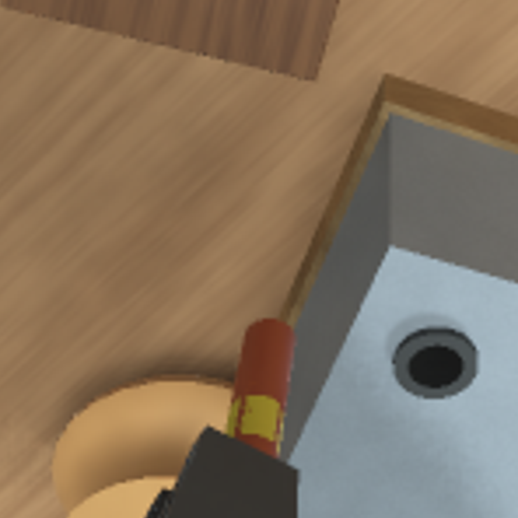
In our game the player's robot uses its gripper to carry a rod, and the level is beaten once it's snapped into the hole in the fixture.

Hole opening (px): (435, 367)
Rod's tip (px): (270, 338)
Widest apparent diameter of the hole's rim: 56 px
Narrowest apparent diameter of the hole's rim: 42 px
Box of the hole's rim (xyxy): [407, 345, 463, 388]
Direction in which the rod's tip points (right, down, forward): [-0.05, -0.50, 0.86]
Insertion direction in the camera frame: [-0.09, -0.49, 0.87]

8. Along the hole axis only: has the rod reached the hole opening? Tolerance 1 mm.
No
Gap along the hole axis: 9.9 mm
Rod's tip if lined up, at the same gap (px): (438, 419)
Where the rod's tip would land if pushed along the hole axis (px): (276, 286)

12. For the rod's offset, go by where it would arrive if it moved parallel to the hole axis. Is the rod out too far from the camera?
No

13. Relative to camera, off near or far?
Near

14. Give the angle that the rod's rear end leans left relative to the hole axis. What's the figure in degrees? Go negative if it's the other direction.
1.9

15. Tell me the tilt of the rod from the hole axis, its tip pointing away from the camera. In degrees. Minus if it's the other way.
-1.0
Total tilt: 2.2°
